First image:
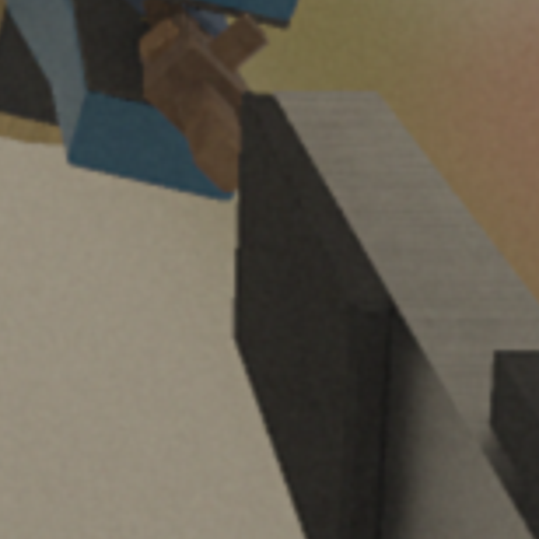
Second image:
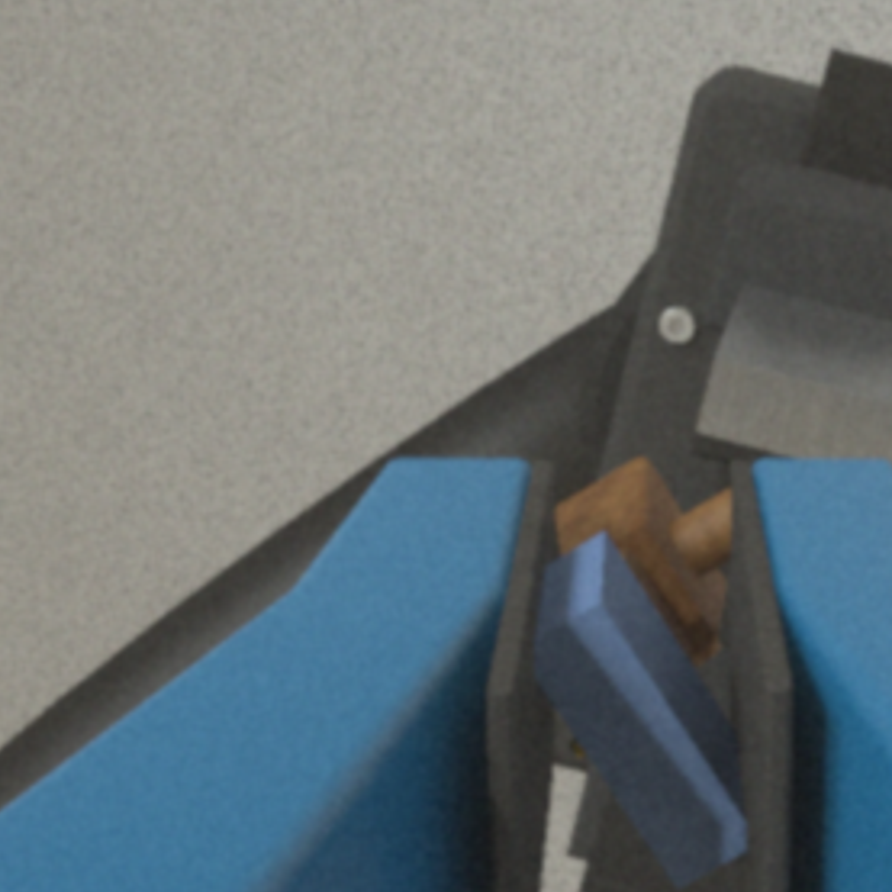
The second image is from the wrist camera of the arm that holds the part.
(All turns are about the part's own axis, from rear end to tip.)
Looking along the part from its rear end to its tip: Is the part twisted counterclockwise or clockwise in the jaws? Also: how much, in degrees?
32 degrees counterclockwise
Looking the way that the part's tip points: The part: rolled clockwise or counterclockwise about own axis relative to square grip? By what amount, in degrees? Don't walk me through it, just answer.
32 degrees counterclockwise
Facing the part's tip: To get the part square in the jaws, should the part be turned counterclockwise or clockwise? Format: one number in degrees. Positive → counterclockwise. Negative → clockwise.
+32
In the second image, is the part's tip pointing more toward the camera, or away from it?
away
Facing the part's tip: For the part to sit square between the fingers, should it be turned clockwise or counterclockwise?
counterclockwise
